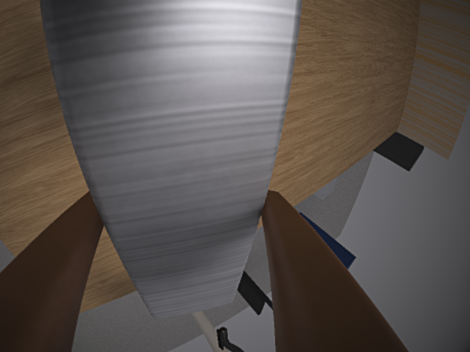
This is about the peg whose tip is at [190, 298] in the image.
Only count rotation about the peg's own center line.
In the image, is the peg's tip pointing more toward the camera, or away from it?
away
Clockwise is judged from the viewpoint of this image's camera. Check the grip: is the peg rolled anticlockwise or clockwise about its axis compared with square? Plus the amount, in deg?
anticlockwise, 17°
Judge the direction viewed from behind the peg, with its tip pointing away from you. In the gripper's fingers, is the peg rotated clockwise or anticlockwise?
anticlockwise
